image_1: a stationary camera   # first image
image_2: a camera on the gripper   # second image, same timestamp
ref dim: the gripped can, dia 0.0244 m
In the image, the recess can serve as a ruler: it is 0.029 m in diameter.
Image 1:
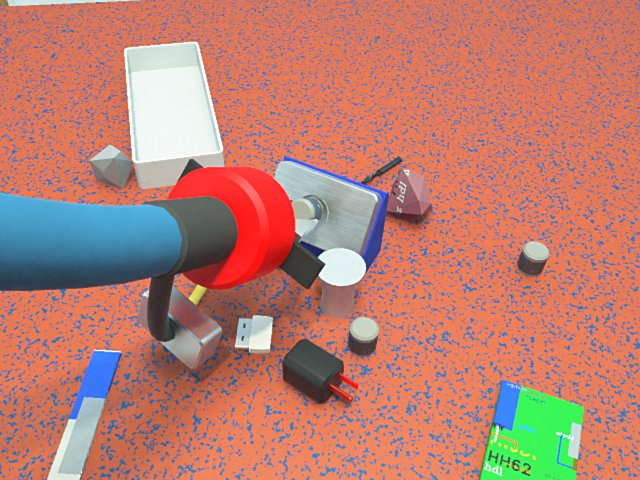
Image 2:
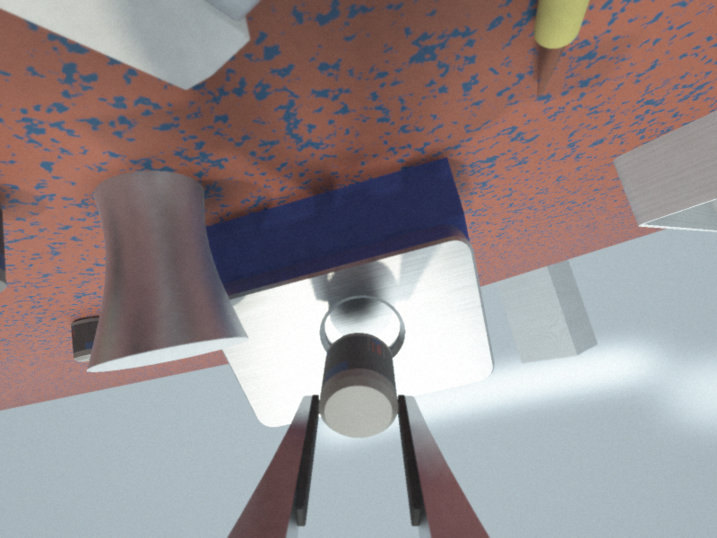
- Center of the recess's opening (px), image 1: [311, 212]
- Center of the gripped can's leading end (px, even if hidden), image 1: [311, 210]
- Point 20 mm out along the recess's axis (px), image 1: [303, 214]
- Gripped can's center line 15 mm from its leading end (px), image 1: [304, 211]
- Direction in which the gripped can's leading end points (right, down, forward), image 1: [0.36, -0.13, 0.92]
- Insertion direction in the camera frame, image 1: [0.37, -0.12, 0.92]
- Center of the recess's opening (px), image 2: [362, 334]
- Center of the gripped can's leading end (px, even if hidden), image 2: [359, 358]
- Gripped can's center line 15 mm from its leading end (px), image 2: [358, 385]
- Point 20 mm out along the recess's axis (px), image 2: [363, 367]
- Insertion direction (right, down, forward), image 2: [0.00, -0.40, 0.92]
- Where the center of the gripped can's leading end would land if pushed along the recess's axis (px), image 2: [359, 343]
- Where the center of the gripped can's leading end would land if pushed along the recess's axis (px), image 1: [315, 209]
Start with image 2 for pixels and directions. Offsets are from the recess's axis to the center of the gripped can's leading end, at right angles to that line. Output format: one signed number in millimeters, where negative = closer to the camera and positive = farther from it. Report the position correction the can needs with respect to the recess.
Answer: -4.1
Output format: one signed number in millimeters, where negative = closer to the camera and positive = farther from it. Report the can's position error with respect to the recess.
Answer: 4.1
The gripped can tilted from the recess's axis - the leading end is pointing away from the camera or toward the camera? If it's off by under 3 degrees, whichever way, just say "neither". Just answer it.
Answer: neither
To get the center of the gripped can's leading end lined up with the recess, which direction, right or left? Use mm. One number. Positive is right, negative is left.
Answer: 1.3
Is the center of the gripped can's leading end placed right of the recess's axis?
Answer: No
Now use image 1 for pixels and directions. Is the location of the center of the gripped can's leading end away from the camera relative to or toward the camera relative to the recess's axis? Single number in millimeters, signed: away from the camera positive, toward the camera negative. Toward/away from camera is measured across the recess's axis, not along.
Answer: -3.8
